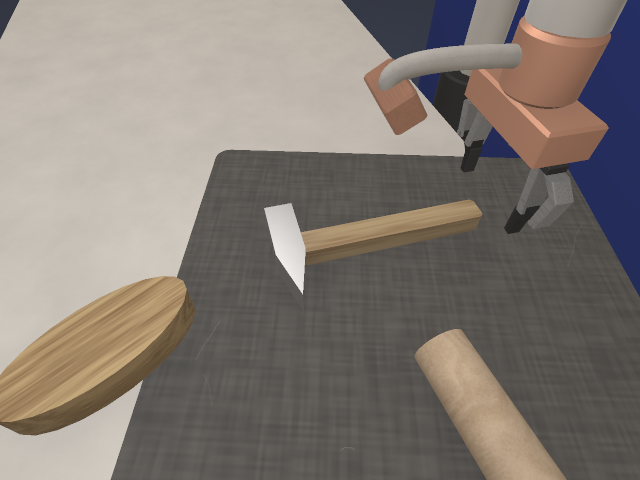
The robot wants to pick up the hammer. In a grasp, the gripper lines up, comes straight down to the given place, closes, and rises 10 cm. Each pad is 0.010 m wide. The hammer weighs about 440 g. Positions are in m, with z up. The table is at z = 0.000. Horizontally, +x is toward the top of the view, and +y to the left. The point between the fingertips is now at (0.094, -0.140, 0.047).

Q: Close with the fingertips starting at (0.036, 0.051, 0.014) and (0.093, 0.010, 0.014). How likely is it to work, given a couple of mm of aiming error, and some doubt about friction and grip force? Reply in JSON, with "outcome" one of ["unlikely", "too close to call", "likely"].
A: {"outcome": "too close to call"}
